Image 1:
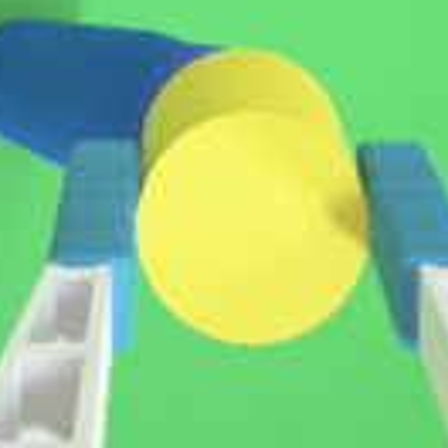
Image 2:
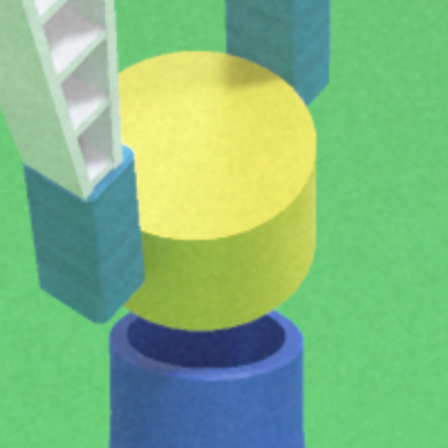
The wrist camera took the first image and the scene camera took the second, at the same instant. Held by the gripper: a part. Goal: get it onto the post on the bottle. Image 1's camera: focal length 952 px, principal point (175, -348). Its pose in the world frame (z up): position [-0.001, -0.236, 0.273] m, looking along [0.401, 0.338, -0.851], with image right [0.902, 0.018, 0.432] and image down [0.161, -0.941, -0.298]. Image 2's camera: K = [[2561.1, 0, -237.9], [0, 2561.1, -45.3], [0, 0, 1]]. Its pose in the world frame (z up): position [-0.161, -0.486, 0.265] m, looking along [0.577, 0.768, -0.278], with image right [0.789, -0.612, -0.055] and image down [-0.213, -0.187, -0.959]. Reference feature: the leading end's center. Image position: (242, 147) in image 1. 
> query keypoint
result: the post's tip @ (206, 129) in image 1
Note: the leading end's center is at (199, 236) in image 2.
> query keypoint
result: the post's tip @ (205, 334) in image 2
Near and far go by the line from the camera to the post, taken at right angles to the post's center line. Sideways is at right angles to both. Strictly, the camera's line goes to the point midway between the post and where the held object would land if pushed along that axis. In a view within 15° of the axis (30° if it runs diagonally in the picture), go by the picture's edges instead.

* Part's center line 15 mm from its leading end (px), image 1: (249, 202)
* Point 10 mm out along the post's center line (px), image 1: (234, 137)
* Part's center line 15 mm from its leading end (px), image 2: (196, 170)
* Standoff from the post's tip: 15.6 mm
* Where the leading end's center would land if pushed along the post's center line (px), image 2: (200, 339)
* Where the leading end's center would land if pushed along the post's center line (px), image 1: (197, 134)

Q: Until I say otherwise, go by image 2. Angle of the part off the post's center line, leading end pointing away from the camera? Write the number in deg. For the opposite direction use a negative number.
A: +32

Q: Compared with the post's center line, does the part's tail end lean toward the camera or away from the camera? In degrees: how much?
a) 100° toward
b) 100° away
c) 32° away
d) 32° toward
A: d

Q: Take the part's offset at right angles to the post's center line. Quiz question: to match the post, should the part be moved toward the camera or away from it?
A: Away from it

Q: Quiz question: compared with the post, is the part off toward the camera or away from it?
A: Toward it

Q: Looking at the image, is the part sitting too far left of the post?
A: Yes

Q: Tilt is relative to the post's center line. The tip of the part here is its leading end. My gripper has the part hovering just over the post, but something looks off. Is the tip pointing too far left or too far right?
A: Too far right.
